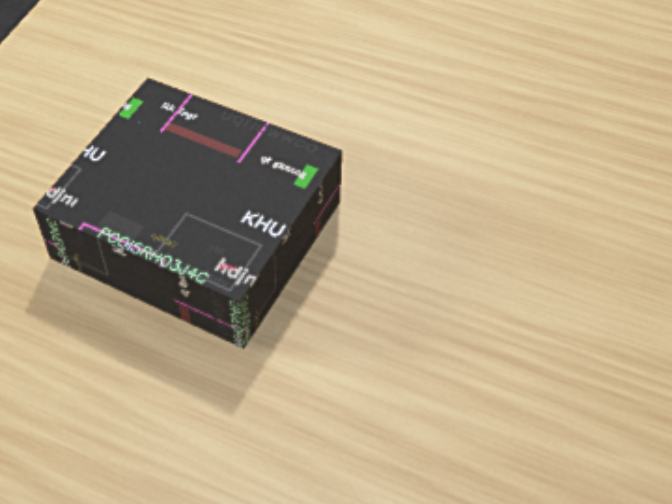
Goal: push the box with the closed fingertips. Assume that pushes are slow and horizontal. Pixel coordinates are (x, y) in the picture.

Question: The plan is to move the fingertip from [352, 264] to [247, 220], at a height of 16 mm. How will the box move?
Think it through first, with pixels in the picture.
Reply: In the picture, it goes mostly left.
The center of mass is at [193, 205]. Projected to the push's height, it's at [191, 196].
The push's line passes through the center of mass.
Pushing left, through the center of mass, slides it with almost no turn.
Answer: It slides along with almost no turn.
